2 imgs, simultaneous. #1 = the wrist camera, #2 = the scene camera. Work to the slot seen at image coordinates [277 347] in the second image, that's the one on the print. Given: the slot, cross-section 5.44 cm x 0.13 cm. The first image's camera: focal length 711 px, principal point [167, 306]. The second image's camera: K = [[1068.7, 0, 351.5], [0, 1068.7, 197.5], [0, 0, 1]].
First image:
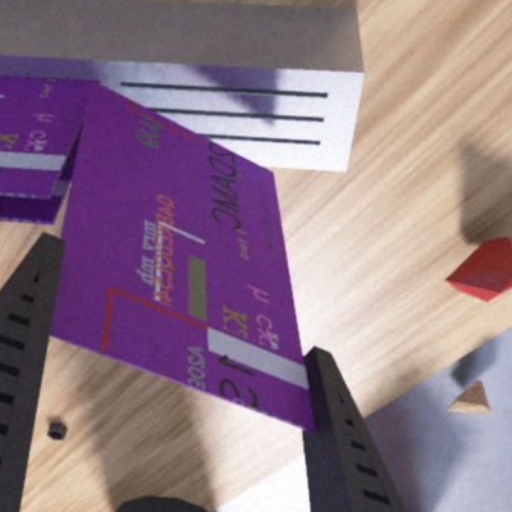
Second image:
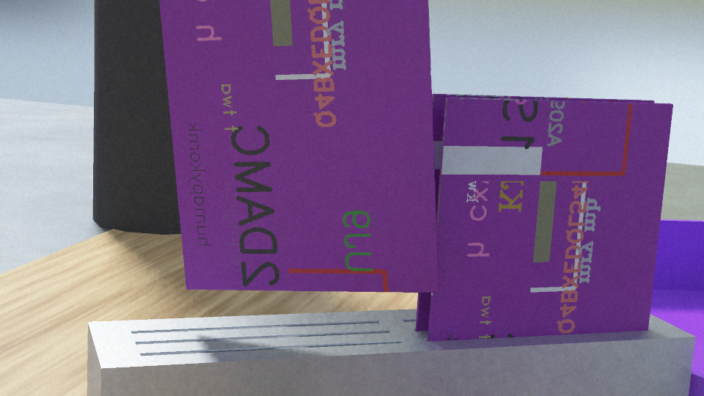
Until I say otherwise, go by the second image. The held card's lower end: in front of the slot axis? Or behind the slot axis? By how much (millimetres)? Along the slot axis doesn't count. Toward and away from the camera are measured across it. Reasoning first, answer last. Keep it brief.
The second image: tip at [309, 290], slot at [277, 347]
The first image: tip at [186, 129], slot at [222, 89]
Let g be the gap along the axis, d the offset away from the second image's camera, and s the offset to the right in the second image
s ≈ 6.1 mm
In the second image it looks 12.0 mm out along the axis: 0.95 g + 0.32 d = 12.0
In the first image it looks 11.0 mm out along the axis: 0.47 g + 0.87 d - 0.14 s = 11.0
Solving: g = 9.8 mm, d = 8.3 mm
Final answer: behind, 8.3 mm
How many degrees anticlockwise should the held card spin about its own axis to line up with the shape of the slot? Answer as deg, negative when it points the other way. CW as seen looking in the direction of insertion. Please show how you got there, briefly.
Across its tip, its midline runs from [193, 289] to [431, 292]
Matched to the slot, that would run from [187, 309] to [423, 273]
So it's rolled about 30° clockwise
Final answer: 30
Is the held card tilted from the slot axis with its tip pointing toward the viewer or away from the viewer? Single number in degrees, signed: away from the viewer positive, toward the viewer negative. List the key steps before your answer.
If it were straight, the held card would be seen about 75° from end-on
It's seen about 72° from end-on
Its back end leans 75 - 72 = 3° toward the viewer, so its tip points away from the viewer
Final answer: 3
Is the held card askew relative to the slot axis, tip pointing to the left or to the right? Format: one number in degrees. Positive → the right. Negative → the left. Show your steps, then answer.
Tip at [309, 290]
50 mm back along its center line: [294, 50]
If it were straight, that would be at [322, 49]
The difference has a component of 28.2 px to the left
At about 5.03 px/mm, that's 28.2 / 5.03 = 5.6 mm
Its back end leans asin(5.6 / 50) = 6° that way, so its tip points to the right
Final answer: 6
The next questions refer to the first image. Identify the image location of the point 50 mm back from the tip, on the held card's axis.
[187, 252]
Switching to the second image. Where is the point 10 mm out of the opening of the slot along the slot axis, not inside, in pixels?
[279, 300]
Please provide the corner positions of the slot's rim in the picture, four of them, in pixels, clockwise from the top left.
[146, 353], [396, 340], [398, 342], [147, 355]
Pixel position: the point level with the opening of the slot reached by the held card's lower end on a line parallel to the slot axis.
[307, 336]
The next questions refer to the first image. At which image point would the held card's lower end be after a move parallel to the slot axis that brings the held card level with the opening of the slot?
[190, 109]
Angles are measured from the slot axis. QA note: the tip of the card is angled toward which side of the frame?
Left
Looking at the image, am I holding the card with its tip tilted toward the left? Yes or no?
Yes
